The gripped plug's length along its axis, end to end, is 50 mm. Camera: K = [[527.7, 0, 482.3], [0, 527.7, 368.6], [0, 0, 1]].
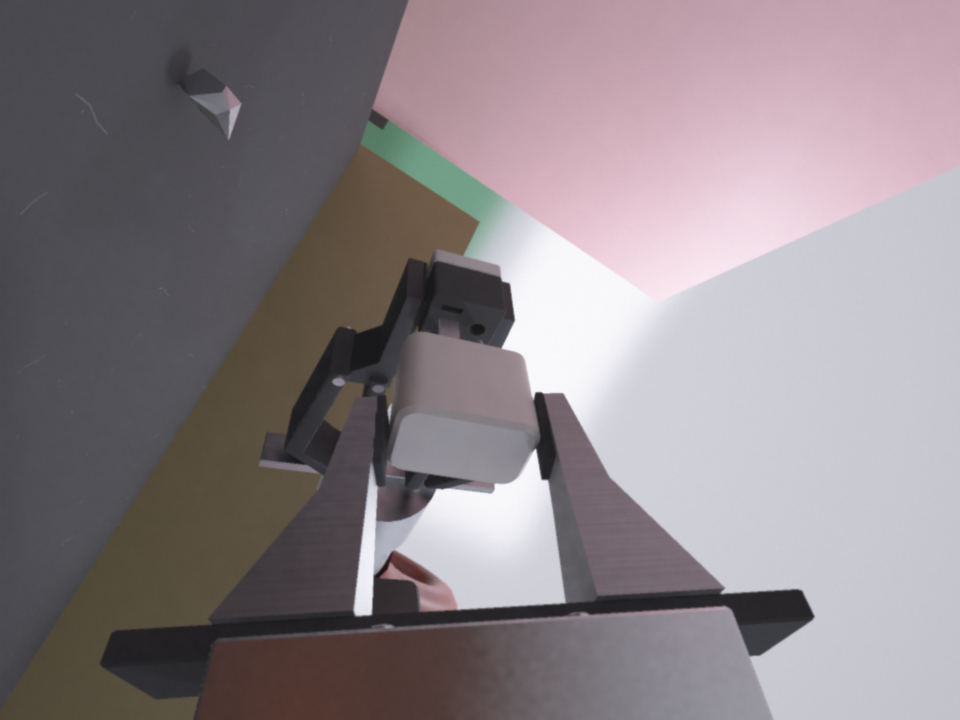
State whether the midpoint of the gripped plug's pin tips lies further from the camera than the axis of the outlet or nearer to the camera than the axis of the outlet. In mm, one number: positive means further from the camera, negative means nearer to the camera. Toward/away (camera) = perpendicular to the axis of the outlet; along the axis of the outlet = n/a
+2.2
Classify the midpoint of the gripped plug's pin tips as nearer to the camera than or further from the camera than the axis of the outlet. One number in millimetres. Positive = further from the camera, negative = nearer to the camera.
+2.2
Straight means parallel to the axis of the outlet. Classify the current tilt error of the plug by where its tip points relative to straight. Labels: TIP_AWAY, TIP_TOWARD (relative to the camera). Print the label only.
TIP_AWAY
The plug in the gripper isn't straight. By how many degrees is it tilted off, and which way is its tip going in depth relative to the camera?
10°, tip away from the camera
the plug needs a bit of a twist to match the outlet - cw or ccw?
cw
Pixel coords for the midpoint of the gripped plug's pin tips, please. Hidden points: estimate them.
[459, 339]
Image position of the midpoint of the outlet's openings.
[460, 326]
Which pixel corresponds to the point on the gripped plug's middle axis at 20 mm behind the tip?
[460, 378]
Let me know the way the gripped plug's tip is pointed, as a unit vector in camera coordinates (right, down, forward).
[-0.05, -0.63, 0.78]
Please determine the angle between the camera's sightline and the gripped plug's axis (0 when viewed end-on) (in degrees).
36 degrees
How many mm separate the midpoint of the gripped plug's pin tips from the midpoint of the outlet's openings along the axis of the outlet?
4.2 mm
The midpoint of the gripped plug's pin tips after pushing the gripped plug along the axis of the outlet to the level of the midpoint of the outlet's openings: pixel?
[458, 330]
